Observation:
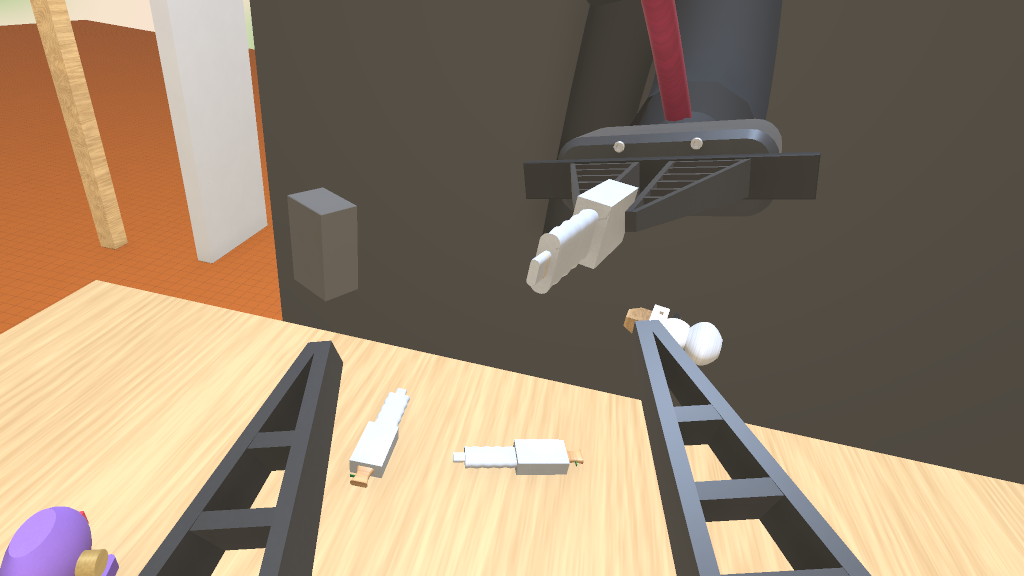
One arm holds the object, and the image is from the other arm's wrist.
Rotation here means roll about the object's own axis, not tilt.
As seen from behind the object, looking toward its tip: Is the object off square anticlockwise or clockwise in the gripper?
anticlockwise

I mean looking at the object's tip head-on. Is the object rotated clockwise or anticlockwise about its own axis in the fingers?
clockwise
